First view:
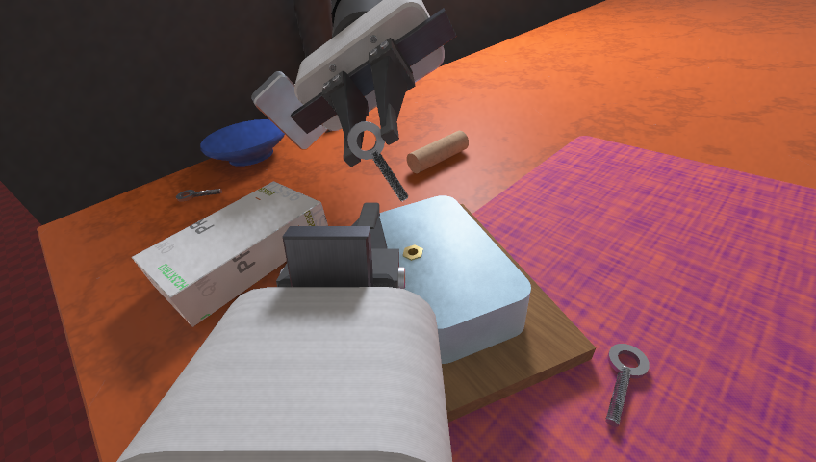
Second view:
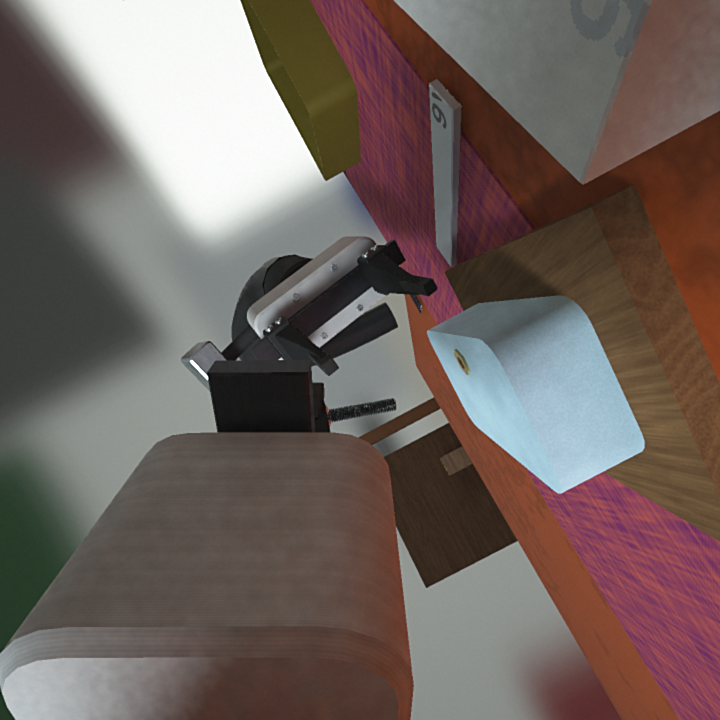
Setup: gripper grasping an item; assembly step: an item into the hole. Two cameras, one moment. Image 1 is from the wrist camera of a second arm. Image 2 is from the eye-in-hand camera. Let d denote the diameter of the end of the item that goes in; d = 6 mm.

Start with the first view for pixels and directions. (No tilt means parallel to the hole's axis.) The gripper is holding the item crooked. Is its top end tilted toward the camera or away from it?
away
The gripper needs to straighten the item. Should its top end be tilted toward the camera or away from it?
toward
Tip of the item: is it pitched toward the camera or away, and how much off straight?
Toward, 10°
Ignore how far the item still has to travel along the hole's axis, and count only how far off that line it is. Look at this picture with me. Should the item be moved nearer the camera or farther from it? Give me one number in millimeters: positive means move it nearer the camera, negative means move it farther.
+6.6 mm
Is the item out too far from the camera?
Yes
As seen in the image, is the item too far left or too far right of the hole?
Too far left
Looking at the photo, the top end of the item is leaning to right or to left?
left
